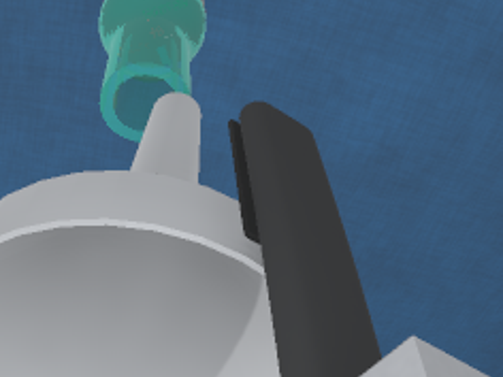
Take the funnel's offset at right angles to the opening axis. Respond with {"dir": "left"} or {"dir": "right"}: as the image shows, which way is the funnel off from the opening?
{"dir": "right"}
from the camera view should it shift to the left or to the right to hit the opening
to the left
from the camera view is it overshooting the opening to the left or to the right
to the right
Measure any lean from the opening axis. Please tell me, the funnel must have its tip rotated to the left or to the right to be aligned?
To the left.
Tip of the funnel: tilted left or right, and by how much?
Right by 4.9°
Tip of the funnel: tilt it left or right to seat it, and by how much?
Left by 4.9°
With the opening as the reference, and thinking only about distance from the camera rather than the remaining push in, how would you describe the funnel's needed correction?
Closer to the camera
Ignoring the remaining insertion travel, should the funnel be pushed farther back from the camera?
No.
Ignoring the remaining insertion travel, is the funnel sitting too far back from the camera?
Yes.
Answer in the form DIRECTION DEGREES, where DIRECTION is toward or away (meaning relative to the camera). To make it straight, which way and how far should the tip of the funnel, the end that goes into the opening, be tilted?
toward 4.3
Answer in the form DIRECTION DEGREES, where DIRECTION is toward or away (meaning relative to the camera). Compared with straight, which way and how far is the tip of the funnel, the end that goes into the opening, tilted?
away 4.3
